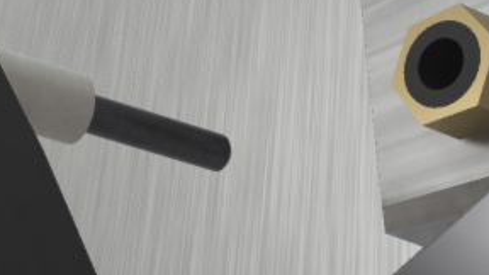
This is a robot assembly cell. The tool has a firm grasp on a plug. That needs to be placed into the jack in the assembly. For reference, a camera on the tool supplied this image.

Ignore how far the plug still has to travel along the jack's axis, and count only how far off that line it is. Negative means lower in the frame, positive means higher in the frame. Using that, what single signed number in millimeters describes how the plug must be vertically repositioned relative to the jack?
+15.4 mm
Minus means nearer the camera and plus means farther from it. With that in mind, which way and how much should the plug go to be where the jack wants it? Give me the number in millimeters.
-20.1 mm
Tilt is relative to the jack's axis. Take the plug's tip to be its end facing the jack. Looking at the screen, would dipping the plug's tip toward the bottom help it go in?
Yes
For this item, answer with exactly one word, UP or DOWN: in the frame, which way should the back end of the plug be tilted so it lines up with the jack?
UP
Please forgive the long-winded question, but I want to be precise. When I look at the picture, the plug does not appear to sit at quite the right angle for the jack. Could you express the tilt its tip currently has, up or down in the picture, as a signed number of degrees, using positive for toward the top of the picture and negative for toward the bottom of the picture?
+2°
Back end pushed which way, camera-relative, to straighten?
Away from the camera.
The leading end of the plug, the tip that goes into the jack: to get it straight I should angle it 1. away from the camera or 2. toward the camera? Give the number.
2
